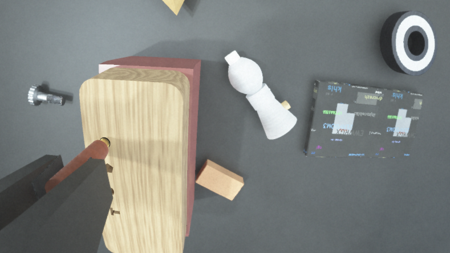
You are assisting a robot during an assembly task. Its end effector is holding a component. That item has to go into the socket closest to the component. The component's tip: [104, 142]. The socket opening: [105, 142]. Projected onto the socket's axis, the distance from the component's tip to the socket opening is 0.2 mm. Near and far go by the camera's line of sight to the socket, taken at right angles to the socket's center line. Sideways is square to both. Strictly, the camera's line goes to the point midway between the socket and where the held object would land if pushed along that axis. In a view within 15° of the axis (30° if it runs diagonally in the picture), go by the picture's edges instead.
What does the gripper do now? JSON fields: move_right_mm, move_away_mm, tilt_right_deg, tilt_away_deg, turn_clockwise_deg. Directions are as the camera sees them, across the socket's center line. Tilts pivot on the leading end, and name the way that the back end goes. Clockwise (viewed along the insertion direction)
{"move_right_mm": 0.0, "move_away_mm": 0.0, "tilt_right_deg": 0, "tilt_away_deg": 0, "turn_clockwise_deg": 0}
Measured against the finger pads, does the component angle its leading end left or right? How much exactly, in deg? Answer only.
0.0 degrees
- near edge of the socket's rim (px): [108, 138]
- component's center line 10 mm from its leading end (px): [94, 154]
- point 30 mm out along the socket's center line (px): [70, 184]
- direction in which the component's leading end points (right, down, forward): [0.00, -0.31, 0.95]
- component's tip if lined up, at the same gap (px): [104, 142]
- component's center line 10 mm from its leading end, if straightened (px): [94, 154]
